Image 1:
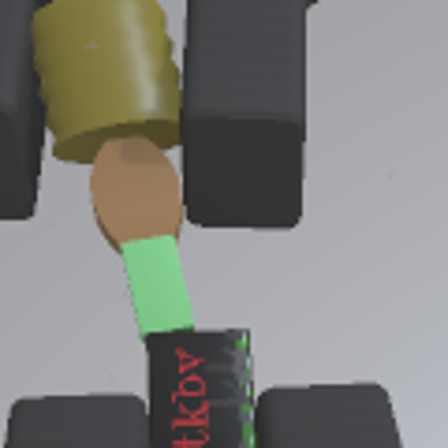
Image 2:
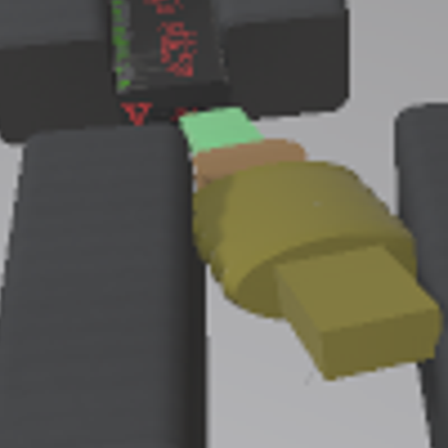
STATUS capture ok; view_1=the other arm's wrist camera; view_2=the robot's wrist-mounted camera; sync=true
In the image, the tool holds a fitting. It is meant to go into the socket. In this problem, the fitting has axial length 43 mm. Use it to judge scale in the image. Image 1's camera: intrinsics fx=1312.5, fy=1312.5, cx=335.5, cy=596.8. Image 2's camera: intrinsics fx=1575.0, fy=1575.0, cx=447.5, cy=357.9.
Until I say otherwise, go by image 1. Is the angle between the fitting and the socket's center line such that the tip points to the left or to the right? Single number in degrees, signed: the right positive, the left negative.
9

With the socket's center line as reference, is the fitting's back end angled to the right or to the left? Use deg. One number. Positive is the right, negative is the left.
-9

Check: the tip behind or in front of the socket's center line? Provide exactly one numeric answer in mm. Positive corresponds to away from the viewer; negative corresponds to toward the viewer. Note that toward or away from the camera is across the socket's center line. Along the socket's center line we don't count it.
-0.2

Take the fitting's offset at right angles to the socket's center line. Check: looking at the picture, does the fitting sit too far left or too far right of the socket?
Too far left

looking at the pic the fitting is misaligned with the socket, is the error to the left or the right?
to the left

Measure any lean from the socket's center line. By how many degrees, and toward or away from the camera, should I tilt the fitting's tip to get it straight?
6 degrees, toward the camera.
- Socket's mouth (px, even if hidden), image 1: (198, 349)
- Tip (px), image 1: (168, 334)
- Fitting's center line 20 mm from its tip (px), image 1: (122, 133)
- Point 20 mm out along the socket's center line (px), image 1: (187, 160)
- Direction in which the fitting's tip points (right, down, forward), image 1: [0.24, 0.94, -0.24]
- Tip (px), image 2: (210, 122)
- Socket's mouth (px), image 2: (177, 120)
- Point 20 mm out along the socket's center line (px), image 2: (194, 241)
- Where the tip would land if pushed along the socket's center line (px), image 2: (208, 114)
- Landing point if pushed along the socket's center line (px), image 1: (169, 349)

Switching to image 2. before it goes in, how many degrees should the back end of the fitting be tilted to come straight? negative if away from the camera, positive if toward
-6°

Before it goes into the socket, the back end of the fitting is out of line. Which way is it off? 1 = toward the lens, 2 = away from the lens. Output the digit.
1

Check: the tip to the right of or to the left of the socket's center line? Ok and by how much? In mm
2.5 mm right

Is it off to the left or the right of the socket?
right
